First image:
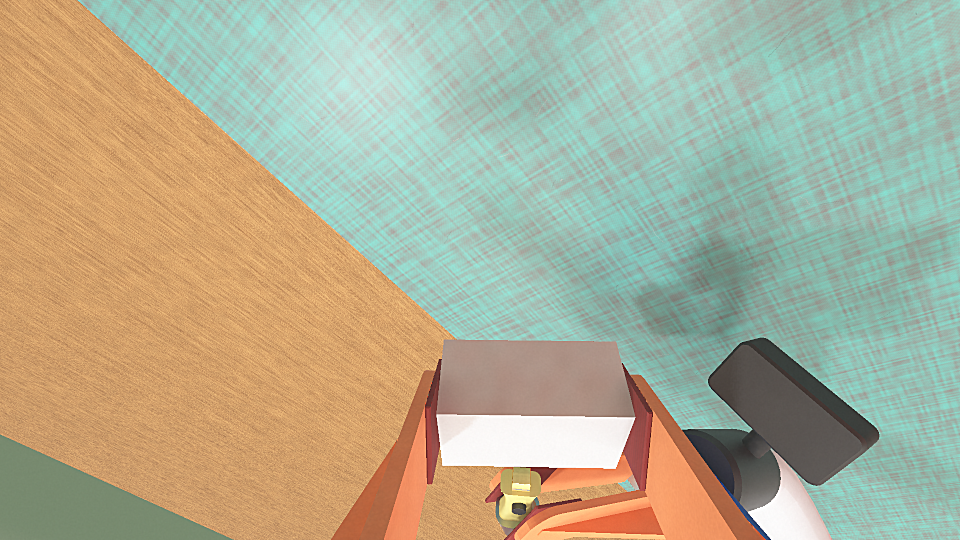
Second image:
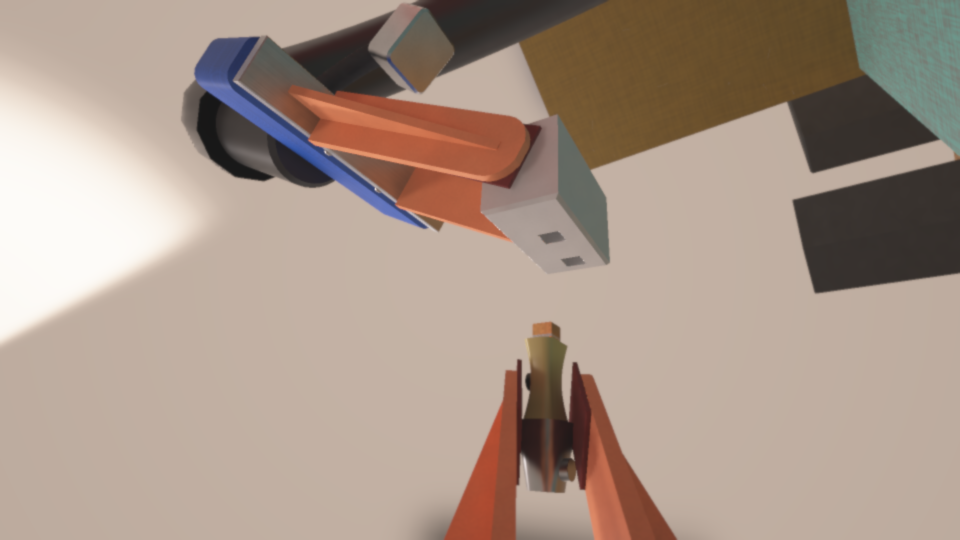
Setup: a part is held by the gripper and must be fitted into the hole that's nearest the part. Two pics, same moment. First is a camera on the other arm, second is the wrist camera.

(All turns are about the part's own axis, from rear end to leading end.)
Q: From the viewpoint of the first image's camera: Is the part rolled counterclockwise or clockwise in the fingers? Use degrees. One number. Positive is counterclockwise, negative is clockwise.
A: -31
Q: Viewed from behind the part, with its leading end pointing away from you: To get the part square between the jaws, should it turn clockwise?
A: Yes
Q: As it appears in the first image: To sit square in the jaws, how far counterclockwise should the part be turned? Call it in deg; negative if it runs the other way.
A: 31
